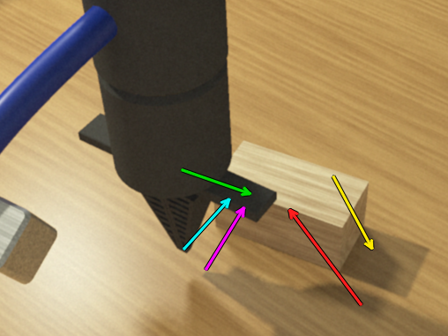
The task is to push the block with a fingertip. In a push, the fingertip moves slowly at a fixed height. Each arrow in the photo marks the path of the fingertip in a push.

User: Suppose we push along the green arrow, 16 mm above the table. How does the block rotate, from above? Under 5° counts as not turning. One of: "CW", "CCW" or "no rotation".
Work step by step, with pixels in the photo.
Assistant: The push goes from (182, 170) to (249, 193).
In the photo, it goes mostly right.
The center of mass is at (290, 204).
The push's line passes through the center of mass.
Pushing right, through the center of mass, slides it with almost no turn.
Answer: no rotation
